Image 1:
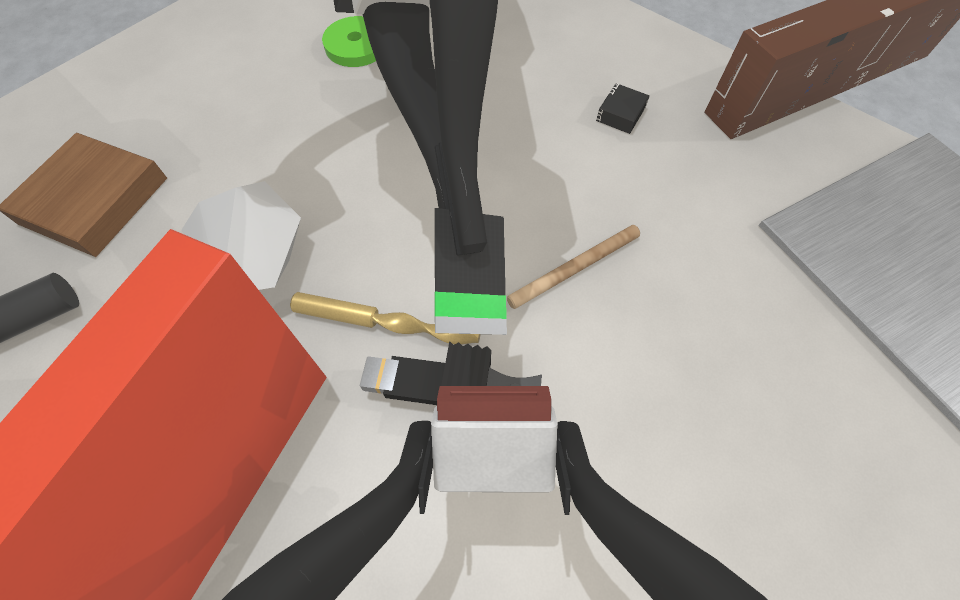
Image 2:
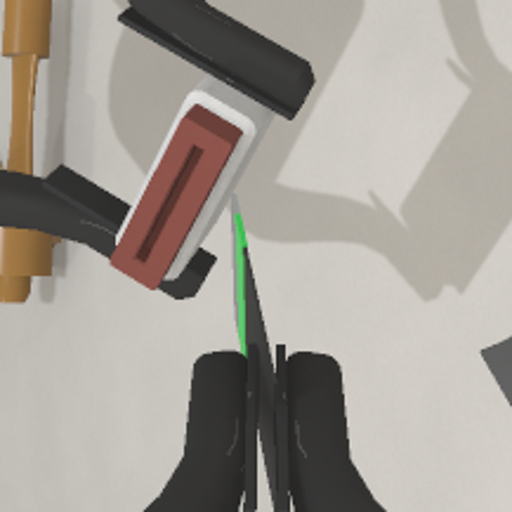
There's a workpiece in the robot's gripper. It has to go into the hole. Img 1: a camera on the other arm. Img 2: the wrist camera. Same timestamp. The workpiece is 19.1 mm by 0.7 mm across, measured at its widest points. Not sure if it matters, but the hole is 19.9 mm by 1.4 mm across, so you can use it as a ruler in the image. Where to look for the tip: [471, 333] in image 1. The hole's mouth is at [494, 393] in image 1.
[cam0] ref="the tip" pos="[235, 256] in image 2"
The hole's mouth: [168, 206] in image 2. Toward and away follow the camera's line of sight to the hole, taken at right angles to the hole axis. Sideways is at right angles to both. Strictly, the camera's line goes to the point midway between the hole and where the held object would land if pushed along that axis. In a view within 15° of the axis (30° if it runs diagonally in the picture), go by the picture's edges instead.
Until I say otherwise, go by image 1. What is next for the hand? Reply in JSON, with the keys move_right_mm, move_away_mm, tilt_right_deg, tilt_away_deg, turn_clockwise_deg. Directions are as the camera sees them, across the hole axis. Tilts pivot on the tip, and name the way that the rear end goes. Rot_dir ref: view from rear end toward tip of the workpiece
{"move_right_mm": 5.2, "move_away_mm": -11.4, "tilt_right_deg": 0, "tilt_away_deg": -27, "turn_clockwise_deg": 26}
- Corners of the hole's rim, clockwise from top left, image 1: [451, 391], [536, 392], [537, 395], [450, 394]
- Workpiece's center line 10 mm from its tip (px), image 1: [471, 293]
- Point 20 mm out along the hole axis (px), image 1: [493, 312]
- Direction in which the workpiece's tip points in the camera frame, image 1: [0.02, 0.99, -0.15]
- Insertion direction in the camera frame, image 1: [0.01, 0.95, 0.31]
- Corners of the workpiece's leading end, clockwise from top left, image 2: [230, 194], [236, 194], [239, 314], [234, 315]
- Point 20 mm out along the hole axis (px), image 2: [109, 278]
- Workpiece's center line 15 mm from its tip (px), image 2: [253, 341]
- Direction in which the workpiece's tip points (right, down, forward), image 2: [-0.11, -0.49, 0.87]
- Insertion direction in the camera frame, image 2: [0.32, -0.31, 0.90]
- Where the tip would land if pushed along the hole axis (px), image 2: [258, 220]
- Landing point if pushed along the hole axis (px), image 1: [472, 371]
